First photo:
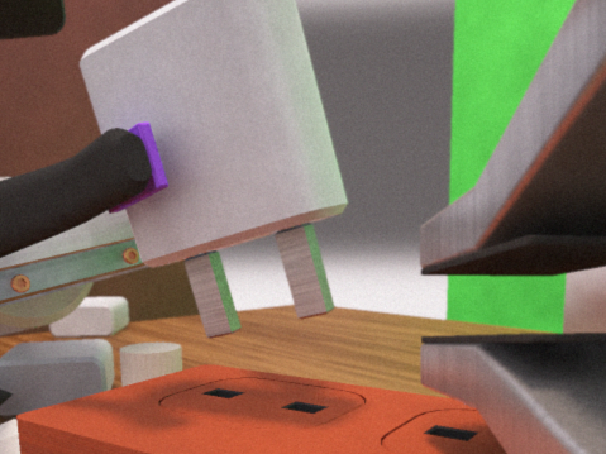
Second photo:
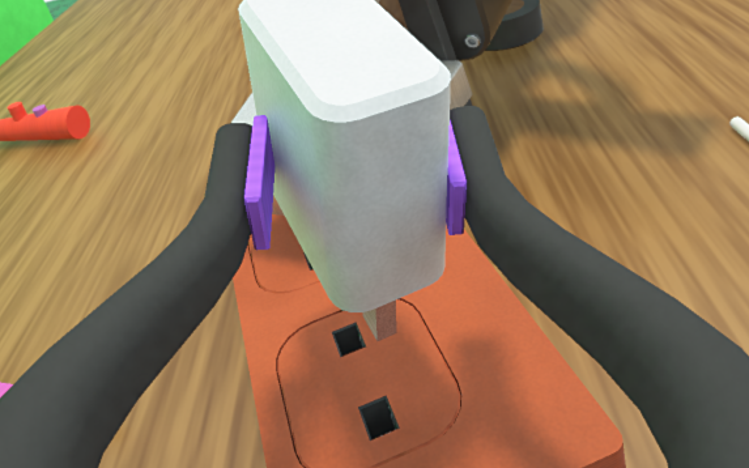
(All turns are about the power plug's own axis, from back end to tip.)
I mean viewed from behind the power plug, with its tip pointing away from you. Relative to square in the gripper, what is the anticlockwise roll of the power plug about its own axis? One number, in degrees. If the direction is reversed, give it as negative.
22

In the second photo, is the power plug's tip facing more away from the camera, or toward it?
Away
